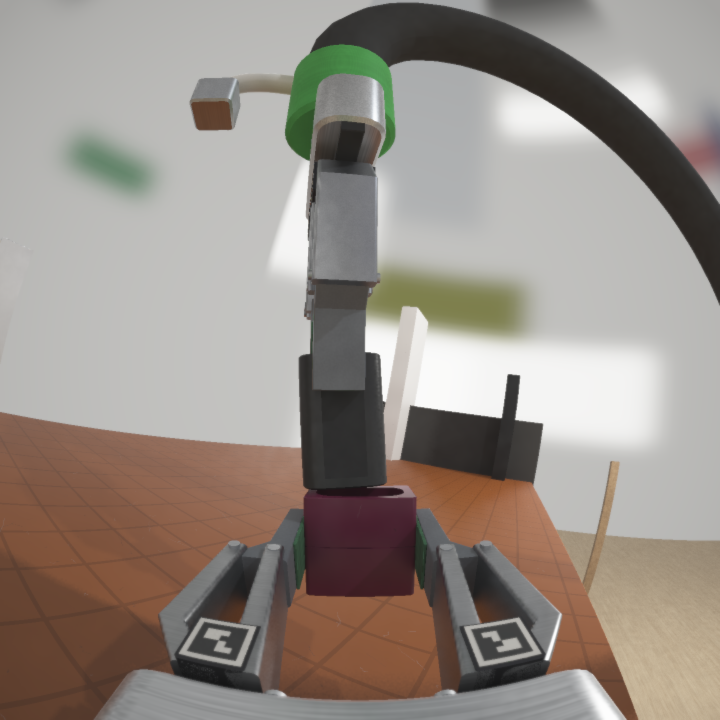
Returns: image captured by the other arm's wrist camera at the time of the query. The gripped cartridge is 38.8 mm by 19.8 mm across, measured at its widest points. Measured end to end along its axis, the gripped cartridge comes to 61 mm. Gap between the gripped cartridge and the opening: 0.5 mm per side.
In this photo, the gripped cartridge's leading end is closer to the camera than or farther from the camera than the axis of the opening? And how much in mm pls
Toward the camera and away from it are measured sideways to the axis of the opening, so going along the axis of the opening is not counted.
Hard to tell from this view: probably between 2 mm farther and 12 mm farther. A closer look or another angle would help.
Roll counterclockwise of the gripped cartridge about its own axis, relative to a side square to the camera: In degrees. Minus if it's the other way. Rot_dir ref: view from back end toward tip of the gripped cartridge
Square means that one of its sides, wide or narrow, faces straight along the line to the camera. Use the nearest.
4.6
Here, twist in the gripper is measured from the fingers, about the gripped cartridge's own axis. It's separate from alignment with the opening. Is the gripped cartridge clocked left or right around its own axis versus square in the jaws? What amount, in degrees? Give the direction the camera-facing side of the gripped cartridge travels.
2.4° left
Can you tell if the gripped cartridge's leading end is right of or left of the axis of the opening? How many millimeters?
7 mm left
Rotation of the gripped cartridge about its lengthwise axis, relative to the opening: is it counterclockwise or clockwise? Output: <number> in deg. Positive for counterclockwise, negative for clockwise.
7.4
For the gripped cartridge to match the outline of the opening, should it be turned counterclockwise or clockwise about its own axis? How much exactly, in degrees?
7.4° clockwise
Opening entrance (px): (360,491)
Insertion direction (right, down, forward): [0.00, 0.99, -0.16]
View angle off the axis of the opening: 78.6°
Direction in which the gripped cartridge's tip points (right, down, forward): [0.05, 0.99, -0.16]
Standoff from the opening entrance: 2 mm
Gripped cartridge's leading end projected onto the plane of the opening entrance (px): (345,489)
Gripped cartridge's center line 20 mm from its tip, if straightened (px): (345,442)
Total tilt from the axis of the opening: 2.7°
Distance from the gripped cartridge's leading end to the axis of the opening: 8 mm
